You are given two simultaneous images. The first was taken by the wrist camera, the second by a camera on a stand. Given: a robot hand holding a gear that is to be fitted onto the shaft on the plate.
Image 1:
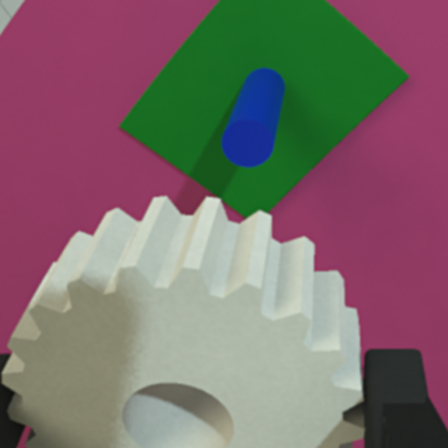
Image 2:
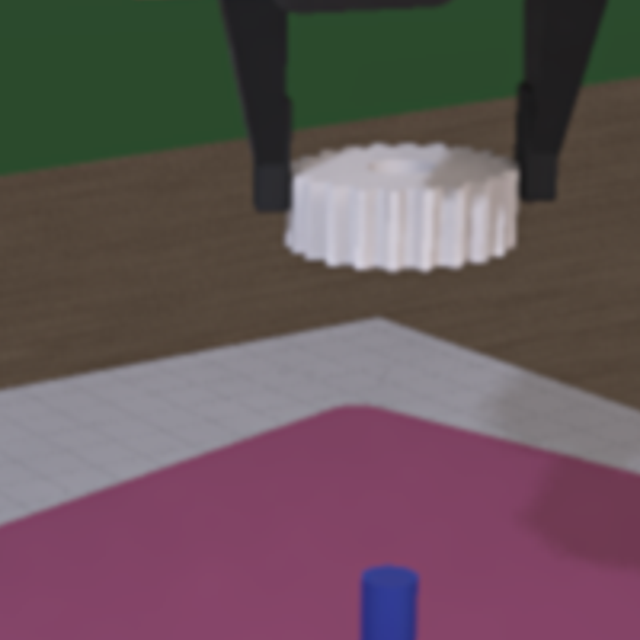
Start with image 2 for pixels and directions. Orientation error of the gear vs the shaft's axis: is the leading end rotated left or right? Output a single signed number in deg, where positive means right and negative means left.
0
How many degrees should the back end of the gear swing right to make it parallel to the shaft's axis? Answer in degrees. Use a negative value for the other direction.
0
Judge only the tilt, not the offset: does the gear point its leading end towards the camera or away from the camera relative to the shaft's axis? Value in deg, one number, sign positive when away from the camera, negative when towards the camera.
0
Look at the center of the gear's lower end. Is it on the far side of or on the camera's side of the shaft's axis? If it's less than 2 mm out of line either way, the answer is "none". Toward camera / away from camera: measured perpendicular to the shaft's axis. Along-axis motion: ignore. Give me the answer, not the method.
none
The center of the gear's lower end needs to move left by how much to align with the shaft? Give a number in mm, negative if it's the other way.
-0.1
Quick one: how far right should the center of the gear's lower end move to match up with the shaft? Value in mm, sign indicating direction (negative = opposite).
0.1
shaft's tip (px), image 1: (247, 143)
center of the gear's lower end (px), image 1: (196, 343)
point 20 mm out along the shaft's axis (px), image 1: (238, 176)
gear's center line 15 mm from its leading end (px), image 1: (179, 415)
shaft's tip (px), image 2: (389, 575)
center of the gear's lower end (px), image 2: (399, 242)
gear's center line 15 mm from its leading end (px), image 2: (401, 174)
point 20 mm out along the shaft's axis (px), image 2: (392, 494)
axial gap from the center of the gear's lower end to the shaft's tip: 78.6 mm
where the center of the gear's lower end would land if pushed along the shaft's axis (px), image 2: (389, 575)
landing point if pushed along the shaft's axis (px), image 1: (247, 144)
